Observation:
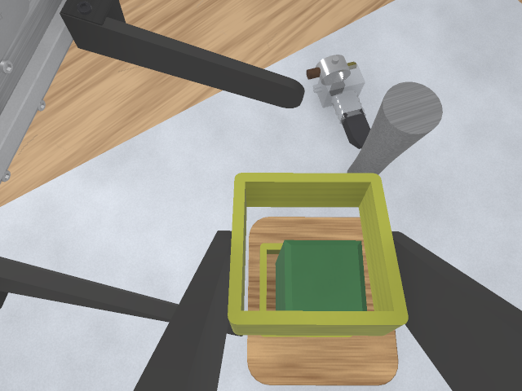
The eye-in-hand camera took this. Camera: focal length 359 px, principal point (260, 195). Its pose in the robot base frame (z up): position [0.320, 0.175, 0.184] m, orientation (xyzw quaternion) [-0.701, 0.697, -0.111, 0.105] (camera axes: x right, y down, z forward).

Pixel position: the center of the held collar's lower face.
(306, 260)
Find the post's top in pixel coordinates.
(325, 279)
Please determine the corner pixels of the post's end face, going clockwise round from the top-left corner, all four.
(291, 245), (357, 245), (362, 315), (292, 315)
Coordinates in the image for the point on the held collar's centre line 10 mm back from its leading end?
(310, 247)
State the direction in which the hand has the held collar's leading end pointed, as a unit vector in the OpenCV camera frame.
[0.00, 0.50, 0.86]
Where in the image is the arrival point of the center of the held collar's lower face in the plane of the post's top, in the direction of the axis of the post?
(301, 264)
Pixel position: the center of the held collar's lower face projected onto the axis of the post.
(332, 276)
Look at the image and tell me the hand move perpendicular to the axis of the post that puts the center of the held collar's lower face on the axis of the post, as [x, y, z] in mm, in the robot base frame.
[-4.4, -7.5, 0.0]
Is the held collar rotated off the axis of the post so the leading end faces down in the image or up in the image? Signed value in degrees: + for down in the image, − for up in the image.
+12.7
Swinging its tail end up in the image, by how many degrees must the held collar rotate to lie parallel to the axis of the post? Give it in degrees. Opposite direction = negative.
-12.7
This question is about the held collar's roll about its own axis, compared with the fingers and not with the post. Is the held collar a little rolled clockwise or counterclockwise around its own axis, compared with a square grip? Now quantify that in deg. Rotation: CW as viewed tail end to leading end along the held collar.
0.0°
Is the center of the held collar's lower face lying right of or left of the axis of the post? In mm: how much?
7.5 mm left
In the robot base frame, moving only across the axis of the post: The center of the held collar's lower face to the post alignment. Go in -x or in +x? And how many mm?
4.4 mm -x
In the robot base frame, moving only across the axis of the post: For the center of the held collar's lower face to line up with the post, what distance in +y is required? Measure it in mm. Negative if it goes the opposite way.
-7.5
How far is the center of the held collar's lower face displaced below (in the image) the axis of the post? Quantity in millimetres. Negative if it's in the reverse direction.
-4.5
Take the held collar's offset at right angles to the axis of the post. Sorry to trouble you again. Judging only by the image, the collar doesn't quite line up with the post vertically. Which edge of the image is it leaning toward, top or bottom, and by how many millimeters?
Top, 4.5 mm
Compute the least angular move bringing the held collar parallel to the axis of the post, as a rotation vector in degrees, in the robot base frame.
[1, -13, 0]
